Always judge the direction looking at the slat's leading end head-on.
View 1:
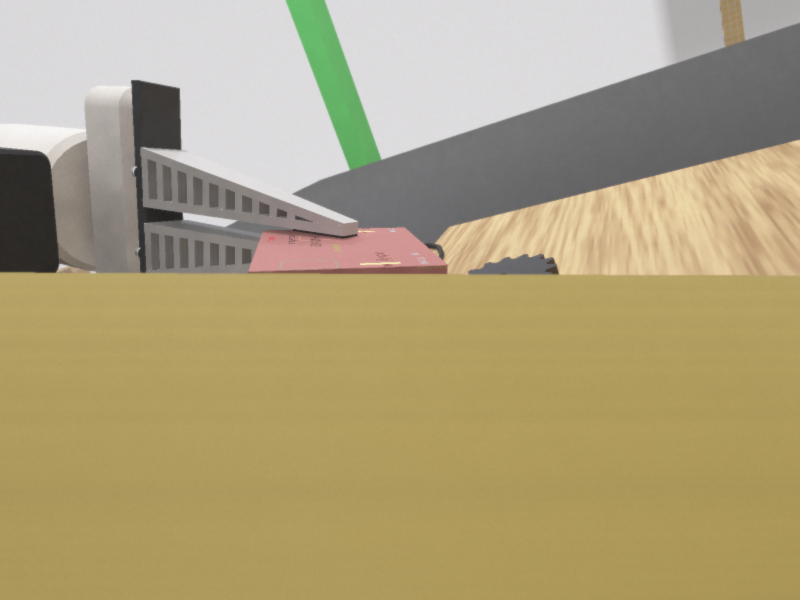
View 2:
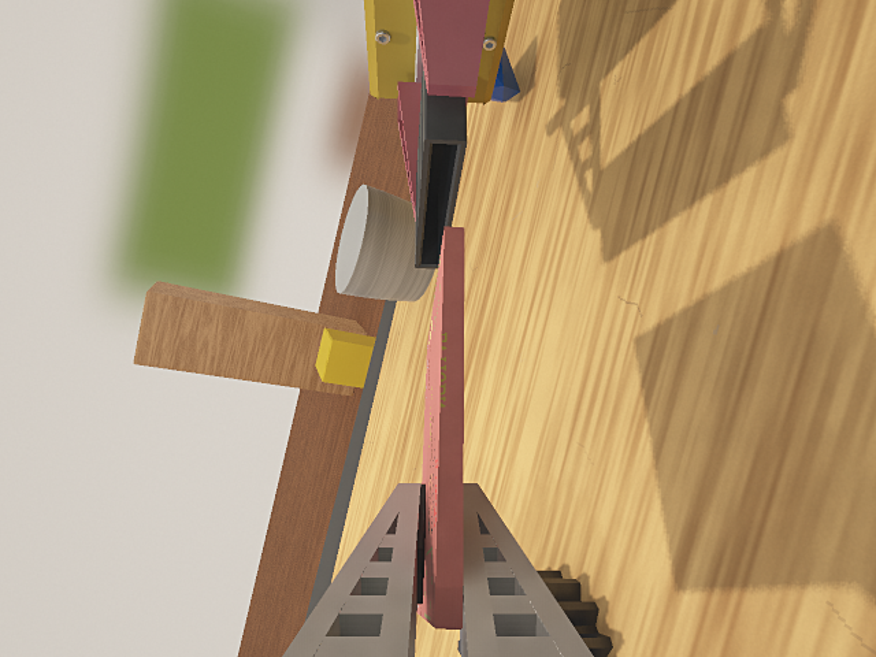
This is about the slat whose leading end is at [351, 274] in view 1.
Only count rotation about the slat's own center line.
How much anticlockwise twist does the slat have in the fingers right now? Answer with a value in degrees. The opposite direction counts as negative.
4
